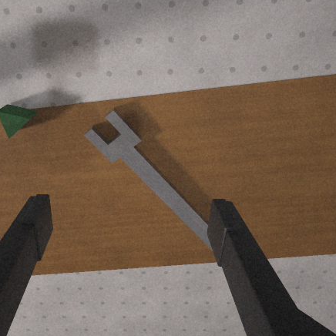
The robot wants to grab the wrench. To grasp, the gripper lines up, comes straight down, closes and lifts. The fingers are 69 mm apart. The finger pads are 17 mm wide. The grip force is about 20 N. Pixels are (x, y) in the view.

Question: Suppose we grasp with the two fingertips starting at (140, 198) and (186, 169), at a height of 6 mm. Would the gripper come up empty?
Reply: No
